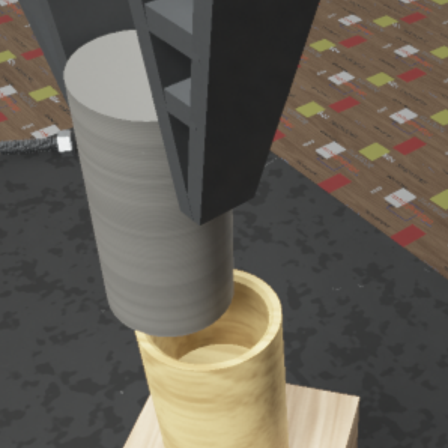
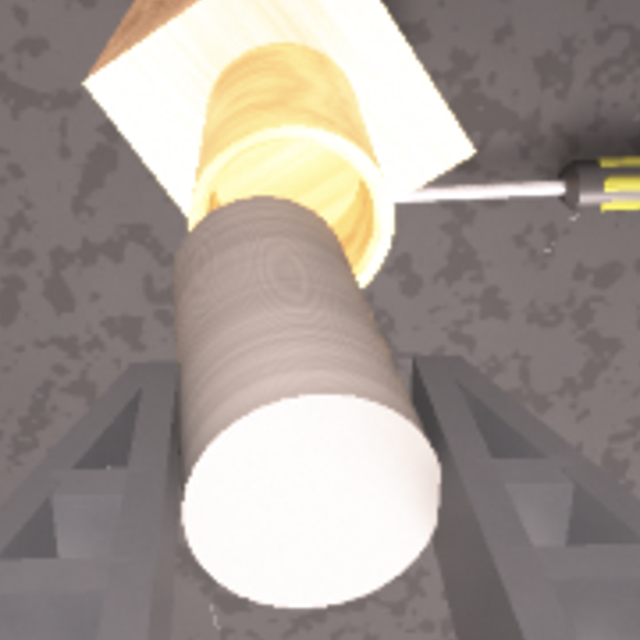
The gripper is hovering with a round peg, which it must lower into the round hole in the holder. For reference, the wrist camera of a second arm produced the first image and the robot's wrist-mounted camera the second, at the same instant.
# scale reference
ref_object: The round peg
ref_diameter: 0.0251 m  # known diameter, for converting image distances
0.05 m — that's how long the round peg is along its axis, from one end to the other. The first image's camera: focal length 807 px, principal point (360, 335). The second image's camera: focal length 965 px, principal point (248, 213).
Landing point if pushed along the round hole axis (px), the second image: (259, 254)
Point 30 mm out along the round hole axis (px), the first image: (191, 200)
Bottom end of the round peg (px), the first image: (171, 289)
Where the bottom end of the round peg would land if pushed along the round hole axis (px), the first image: (176, 315)
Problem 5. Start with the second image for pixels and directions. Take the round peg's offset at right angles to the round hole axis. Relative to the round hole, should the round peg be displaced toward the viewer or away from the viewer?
Toward the viewer
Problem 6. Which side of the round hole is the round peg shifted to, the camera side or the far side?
The far side, 4.8 mm.
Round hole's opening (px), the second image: (290, 224)
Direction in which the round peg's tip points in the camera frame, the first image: [-0.11, 0.63, 0.77]
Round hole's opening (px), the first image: (208, 315)
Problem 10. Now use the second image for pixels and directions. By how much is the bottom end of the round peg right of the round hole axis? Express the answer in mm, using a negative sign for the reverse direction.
-4.8
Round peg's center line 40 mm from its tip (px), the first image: (154, 124)
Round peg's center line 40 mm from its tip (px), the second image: (299, 445)
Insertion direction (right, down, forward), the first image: [-0.03, 0.69, 0.73]
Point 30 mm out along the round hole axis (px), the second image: (298, 324)
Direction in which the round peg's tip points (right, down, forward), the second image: [-0.09, -0.38, 0.92]
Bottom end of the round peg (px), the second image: (259, 277)
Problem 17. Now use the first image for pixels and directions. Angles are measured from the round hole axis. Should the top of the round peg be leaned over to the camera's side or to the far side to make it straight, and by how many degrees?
To the far side, 4.9 degrees.
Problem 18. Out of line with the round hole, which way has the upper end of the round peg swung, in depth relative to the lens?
Toward the lens
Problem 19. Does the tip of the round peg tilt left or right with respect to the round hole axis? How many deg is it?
Left, 3.3°
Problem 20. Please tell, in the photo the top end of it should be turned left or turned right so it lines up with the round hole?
left
